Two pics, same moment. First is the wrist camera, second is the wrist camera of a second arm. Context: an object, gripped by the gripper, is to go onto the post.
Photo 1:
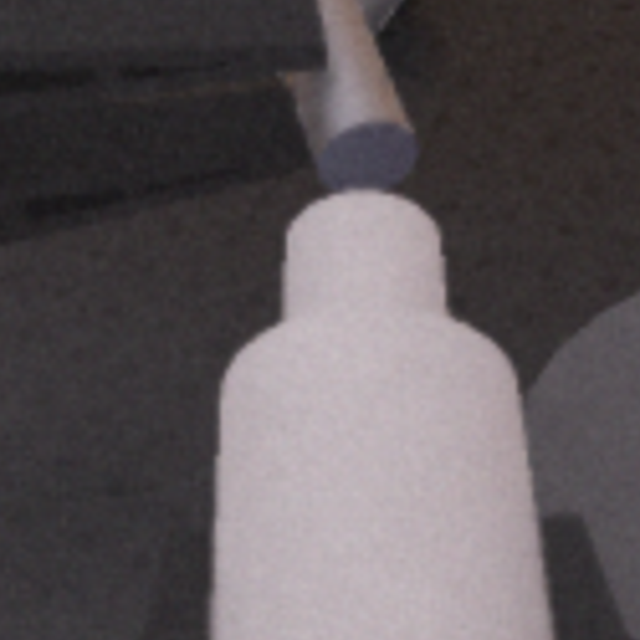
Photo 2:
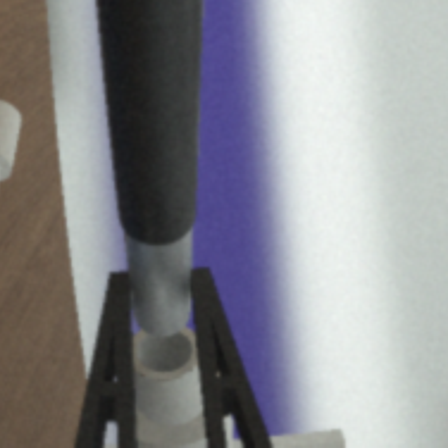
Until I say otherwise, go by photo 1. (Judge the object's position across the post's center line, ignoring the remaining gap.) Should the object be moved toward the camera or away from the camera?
away from the camera

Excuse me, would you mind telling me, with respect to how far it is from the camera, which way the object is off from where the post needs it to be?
Too near the camera

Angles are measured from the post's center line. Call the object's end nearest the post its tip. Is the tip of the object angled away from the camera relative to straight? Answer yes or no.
yes

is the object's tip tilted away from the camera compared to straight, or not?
yes

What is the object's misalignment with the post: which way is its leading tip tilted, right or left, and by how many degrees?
Right, 12 degrees

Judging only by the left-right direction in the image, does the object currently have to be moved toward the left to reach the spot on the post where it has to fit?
No
